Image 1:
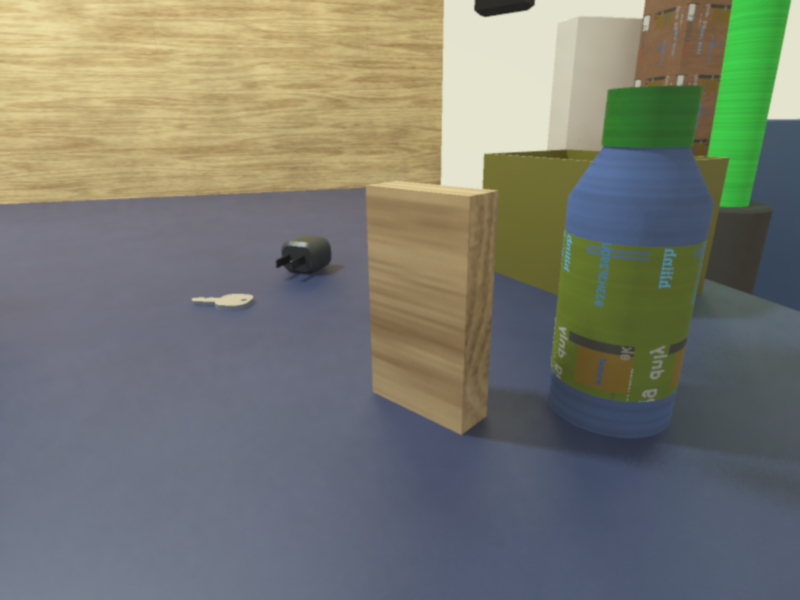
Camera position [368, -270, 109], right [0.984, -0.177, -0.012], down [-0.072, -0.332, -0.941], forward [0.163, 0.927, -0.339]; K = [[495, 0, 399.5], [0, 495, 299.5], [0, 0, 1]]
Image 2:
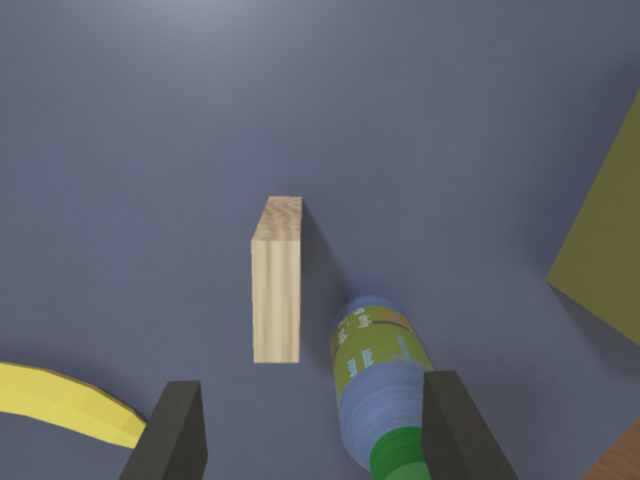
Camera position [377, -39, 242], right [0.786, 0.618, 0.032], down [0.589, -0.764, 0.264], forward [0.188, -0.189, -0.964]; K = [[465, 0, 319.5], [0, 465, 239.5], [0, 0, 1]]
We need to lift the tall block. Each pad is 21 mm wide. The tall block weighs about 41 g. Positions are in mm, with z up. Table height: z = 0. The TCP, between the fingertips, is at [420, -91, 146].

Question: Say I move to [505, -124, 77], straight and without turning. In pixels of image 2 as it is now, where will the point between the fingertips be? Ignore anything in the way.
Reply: [419, 467]

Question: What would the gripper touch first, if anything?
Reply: The bottle
